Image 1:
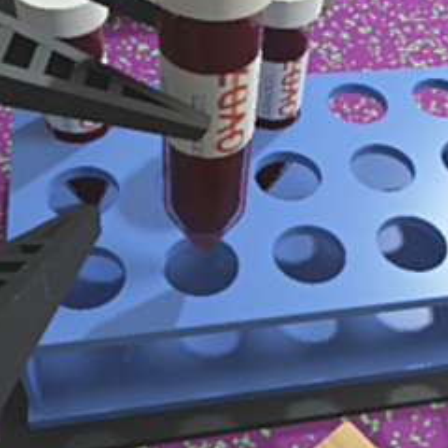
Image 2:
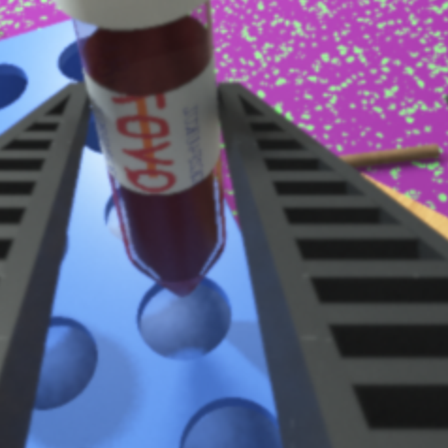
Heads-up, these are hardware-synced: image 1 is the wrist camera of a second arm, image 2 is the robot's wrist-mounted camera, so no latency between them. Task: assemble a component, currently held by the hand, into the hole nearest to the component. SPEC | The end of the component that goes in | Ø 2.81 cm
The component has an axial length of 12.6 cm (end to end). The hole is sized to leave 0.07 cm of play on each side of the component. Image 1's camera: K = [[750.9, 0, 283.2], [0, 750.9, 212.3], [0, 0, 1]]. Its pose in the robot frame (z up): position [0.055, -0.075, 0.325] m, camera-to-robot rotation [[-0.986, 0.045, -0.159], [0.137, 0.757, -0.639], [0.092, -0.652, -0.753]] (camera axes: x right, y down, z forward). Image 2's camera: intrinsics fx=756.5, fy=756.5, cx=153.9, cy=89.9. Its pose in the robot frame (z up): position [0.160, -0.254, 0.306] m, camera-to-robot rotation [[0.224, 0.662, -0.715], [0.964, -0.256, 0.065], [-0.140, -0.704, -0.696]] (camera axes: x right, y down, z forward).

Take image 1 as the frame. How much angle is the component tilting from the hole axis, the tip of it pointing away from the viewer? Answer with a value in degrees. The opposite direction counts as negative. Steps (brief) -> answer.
Tip at (204, 244)
50 mm back along its center line: (206, 151)
If it were straight, that would be at (205, 146)
The difference has a component of 4.1 px toward the viewer
At about 2.22 px/mm, that's 4.1 / 2.22 = 1.8 mm
Its top leans asin(1.8 / 50) = 2° that way, so its tip points away from the viewer
Answer: 2
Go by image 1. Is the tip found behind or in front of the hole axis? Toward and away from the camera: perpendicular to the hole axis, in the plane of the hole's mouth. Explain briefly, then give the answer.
Image 1: tip at (204, 244), hole at (201, 264)
Image 2: tip at (182, 286), hole at (183, 314)
Let g be the gap along the axis, d the offset away from image 1's camera, and s the offset to the right in image 1
s ≈ 1.0 mm
In image 1 it looks 7.5 mm out along the axis: 0.6 g + 0.8 d = 7.5
In image 2 it looks 1.4 mm across the axis (right is positive): -1.0 d + 0.03 s = 1.4
Solving: g = 14.3 mm, d = -1.4 mm
Answer: In front
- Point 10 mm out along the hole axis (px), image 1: (201, 248)
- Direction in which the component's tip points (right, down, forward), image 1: [-0.10, 0.62, 0.78]
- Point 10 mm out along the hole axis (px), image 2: (180, 298)
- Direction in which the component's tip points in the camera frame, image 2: [0.10, 0.71, 0.69]
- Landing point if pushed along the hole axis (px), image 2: (187, 310)
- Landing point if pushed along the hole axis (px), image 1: (203, 267)
